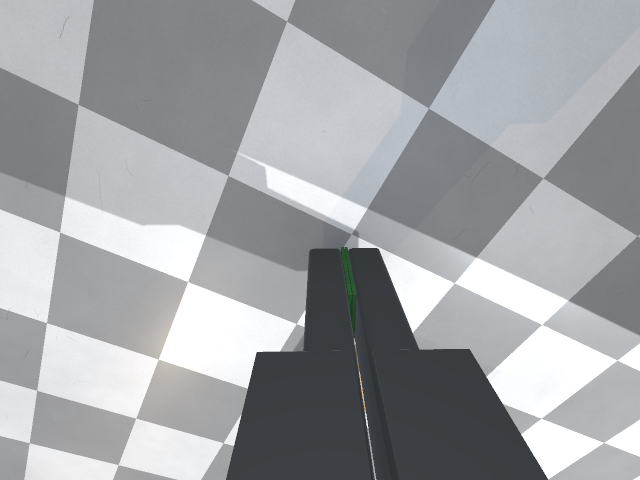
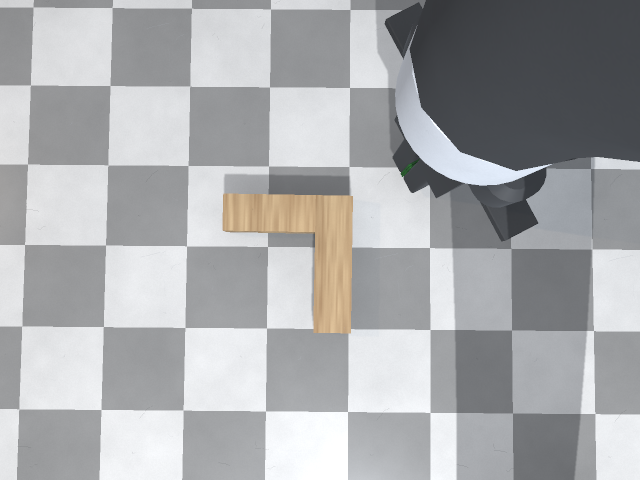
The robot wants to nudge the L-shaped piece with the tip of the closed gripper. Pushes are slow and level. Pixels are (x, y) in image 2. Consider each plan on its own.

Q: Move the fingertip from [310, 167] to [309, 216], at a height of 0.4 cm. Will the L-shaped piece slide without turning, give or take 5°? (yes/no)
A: yes

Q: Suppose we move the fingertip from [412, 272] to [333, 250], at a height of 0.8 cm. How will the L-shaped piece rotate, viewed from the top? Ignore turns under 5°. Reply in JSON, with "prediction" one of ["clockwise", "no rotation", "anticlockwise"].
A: {"prediction": "no rotation"}

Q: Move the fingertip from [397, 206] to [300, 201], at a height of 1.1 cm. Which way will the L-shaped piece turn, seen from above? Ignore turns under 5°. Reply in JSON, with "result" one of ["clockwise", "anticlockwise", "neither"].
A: {"result": "anticlockwise"}

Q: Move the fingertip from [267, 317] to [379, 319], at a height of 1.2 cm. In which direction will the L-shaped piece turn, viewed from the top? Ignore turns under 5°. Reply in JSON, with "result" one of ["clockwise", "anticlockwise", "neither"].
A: {"result": "anticlockwise"}

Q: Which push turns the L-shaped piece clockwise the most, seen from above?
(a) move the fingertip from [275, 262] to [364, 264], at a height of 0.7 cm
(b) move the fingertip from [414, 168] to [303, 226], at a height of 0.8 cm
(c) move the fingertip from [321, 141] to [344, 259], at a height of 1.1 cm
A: (c)

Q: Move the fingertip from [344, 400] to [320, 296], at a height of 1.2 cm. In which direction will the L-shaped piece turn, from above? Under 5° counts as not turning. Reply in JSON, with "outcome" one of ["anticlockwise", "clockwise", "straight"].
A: {"outcome": "straight"}

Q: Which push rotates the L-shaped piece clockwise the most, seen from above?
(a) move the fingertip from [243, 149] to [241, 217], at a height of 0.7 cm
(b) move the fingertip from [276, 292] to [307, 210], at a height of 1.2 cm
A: (b)
